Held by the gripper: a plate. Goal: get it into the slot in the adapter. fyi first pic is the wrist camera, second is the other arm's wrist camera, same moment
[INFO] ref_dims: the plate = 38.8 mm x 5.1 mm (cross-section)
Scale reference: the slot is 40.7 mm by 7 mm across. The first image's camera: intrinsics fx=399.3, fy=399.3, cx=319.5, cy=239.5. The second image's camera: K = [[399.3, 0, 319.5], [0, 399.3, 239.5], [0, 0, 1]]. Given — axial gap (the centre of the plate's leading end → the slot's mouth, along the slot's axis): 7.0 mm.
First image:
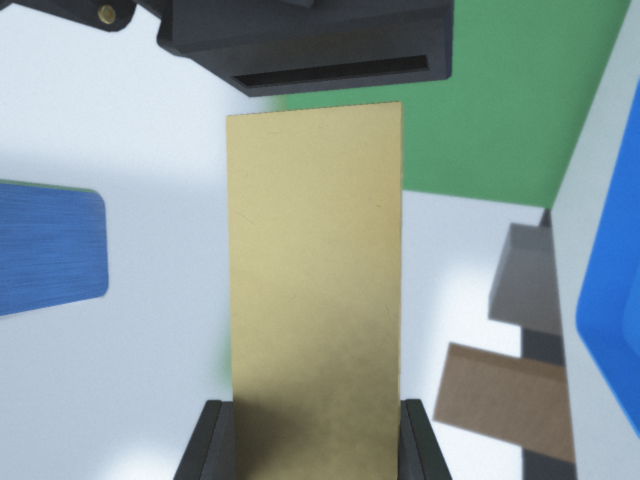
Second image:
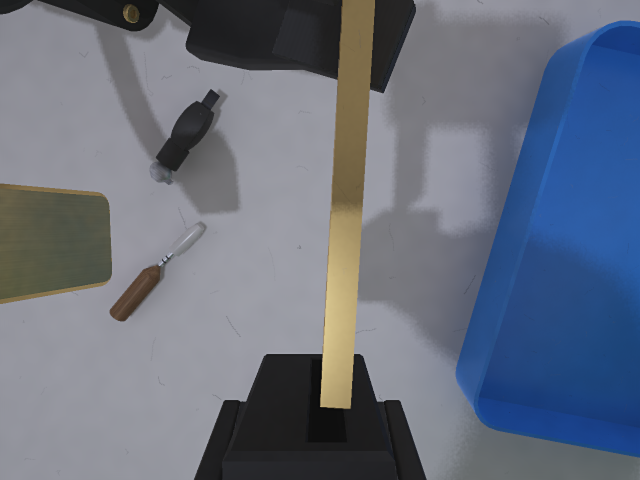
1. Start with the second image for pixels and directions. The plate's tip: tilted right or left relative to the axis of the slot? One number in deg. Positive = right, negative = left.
-3
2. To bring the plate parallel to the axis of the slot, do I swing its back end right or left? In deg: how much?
3° left
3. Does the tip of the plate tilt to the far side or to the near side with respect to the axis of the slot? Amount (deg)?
1° to the near side
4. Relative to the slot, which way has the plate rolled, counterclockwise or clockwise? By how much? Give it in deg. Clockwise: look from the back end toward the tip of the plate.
1° clockwise
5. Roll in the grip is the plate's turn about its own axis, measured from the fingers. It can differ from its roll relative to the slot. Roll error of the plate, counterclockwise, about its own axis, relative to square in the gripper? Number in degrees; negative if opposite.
17
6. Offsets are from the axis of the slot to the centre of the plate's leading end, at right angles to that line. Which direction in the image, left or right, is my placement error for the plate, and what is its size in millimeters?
Right, 2 mm
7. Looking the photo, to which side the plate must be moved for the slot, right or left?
Left
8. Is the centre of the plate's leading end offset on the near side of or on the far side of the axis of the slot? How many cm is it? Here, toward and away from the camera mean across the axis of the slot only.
0.4 cm to the near side
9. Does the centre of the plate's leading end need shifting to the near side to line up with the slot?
No
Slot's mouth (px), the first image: (326, 73)
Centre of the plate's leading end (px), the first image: (310, 111)
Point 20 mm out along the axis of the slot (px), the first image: (323, 170)
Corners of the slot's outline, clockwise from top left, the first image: (231, 77), (425, 55), (428, 70), (247, 88)
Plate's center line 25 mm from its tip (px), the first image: (311, 226)
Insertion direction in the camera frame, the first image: [0.02, -1.00, -0.03]
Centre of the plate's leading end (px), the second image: (333, 366)
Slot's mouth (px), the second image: (325, 390)
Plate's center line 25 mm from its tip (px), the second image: (340, 251)
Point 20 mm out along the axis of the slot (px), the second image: (325, 303)
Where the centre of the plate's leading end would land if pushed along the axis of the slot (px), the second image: (333, 397)
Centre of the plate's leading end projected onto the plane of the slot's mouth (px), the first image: (311, 78)
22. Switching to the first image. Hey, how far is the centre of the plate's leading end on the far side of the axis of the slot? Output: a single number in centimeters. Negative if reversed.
0.3
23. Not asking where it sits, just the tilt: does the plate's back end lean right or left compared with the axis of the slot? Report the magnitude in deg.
2° right
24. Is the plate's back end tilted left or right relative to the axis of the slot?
Right
